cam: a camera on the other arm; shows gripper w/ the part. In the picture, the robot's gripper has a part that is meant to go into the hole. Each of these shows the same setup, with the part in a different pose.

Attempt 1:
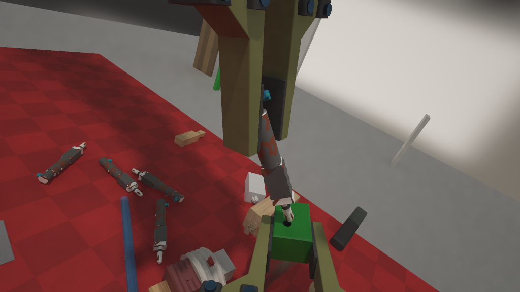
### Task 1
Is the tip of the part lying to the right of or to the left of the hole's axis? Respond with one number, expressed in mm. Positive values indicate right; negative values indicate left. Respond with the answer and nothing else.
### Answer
1.4
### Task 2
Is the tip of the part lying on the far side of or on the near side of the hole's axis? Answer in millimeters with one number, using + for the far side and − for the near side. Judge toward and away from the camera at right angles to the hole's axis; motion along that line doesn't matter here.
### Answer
-0.4
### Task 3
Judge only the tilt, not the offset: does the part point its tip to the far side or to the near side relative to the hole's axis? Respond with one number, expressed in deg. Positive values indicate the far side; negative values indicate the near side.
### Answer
7
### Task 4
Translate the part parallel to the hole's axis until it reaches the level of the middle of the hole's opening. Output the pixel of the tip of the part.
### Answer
(289, 224)

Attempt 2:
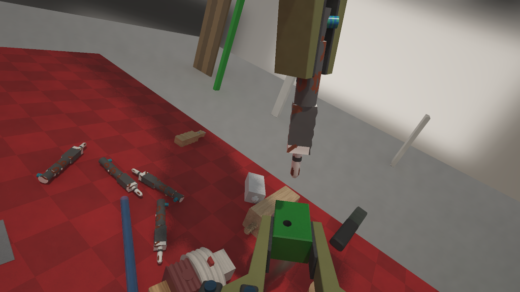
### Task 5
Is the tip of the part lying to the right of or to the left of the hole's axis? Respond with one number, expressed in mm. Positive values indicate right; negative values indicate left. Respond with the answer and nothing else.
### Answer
0.2
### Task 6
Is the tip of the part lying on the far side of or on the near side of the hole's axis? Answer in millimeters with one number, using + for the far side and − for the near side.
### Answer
2.8
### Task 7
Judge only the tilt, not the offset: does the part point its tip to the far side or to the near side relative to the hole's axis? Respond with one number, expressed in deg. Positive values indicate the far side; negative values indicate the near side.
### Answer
0
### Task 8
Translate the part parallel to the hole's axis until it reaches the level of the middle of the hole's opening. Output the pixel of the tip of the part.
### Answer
(288, 219)

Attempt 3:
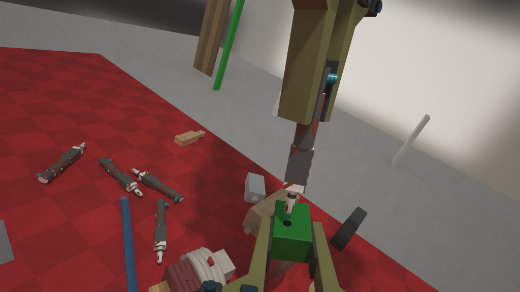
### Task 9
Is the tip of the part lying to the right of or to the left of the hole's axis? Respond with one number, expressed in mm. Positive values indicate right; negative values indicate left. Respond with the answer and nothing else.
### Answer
-0.3
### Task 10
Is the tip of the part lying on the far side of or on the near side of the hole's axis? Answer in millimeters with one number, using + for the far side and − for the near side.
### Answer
-1.1
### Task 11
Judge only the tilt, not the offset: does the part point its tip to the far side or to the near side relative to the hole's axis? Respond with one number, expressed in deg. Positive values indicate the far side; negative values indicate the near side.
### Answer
-8
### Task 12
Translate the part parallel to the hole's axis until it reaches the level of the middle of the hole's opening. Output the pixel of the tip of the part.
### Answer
(286, 224)

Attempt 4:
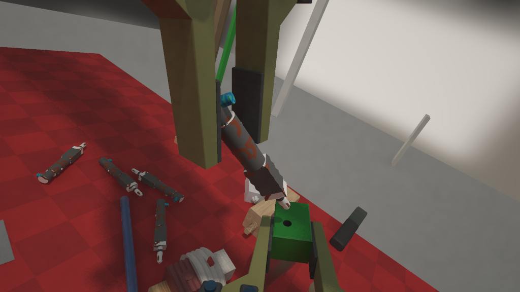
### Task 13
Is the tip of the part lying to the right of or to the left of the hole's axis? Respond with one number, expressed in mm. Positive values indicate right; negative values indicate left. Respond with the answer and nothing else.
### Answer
-1.1
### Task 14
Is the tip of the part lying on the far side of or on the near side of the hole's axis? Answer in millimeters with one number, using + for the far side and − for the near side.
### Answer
-1.9
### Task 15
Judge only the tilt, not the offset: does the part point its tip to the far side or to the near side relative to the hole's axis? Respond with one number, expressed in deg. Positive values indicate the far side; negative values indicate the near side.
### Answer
23
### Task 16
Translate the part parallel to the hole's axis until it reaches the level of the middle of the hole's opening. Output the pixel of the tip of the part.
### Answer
(284, 225)

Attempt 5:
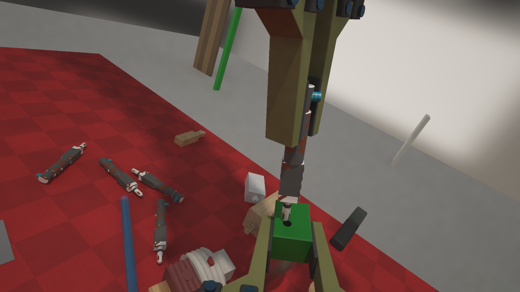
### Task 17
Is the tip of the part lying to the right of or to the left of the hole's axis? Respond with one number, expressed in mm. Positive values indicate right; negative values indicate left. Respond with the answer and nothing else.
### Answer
-1.4
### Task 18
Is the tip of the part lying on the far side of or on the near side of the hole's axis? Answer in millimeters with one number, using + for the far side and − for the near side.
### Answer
2.5
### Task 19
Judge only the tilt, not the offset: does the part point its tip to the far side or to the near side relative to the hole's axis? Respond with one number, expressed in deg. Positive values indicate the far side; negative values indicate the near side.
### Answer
0
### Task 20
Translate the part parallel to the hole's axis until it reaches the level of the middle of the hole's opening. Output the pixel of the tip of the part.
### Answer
(285, 219)

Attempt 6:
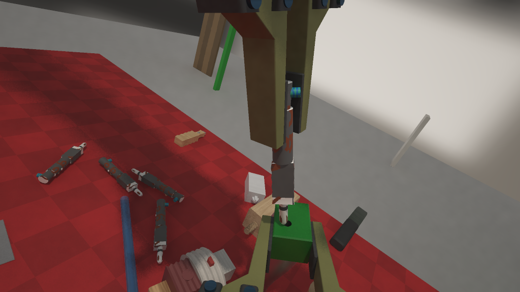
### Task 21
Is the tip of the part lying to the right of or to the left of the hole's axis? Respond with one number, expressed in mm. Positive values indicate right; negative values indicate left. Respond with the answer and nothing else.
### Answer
-1.9
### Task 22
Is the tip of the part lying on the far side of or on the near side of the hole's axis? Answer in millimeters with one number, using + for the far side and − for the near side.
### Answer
-1.8
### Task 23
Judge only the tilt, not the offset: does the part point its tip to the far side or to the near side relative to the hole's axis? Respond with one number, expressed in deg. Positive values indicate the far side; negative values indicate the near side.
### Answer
-1
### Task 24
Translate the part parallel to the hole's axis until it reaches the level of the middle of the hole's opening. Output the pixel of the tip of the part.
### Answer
(283, 224)

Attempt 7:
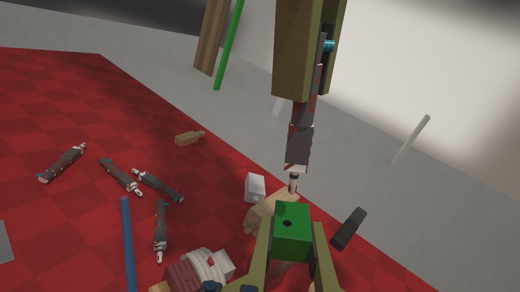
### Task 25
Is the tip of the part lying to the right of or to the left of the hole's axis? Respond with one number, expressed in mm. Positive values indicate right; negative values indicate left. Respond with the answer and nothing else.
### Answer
0.0
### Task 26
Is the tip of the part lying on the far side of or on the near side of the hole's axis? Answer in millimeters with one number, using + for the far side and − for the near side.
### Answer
0.0
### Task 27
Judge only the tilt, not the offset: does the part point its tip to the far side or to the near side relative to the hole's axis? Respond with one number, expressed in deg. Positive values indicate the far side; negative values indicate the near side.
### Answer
0
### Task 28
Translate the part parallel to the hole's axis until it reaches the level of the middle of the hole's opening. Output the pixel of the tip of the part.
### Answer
(287, 223)

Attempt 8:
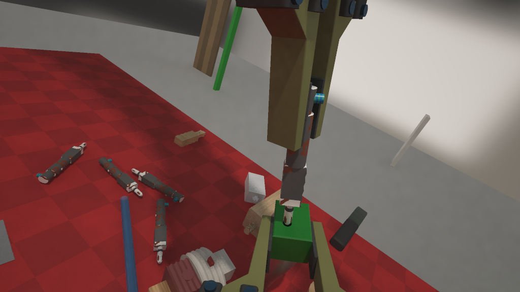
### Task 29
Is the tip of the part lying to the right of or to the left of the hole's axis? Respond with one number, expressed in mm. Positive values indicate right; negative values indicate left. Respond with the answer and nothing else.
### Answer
0.0
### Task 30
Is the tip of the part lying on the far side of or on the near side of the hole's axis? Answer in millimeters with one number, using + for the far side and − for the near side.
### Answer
0.0
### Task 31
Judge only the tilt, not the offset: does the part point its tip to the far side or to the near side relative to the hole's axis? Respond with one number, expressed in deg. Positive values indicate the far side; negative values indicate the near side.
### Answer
0
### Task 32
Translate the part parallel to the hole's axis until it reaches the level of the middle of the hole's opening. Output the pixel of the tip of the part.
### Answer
(287, 223)
